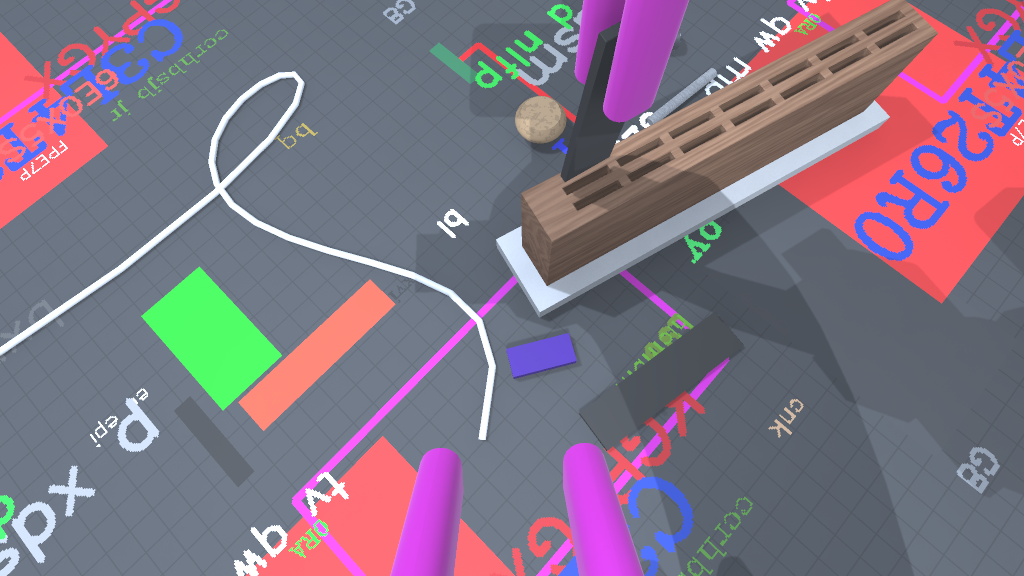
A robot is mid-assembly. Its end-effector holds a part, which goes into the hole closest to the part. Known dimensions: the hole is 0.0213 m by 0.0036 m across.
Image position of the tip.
(584, 166)
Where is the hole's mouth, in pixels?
(587, 179)
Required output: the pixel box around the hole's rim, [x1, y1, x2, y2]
[562, 164, 612, 194]
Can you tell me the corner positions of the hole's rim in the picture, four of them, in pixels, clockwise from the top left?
(562, 187), (607, 164), (612, 171), (567, 194)
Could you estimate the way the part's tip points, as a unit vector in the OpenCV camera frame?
[-0.03, 0.22, 0.98]
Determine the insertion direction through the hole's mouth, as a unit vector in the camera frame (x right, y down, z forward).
[0.02, 0.31, 0.95]
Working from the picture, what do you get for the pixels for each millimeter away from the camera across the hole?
2.2
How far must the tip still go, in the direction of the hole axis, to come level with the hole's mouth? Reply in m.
0.0088 m
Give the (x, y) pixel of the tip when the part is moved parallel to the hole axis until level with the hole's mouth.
(582, 177)
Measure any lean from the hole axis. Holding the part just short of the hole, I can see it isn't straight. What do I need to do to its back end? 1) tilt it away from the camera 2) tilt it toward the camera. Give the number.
1
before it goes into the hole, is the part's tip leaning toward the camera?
no
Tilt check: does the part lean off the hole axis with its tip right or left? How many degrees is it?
4° left
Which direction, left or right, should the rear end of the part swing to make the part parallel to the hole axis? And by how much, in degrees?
4° left
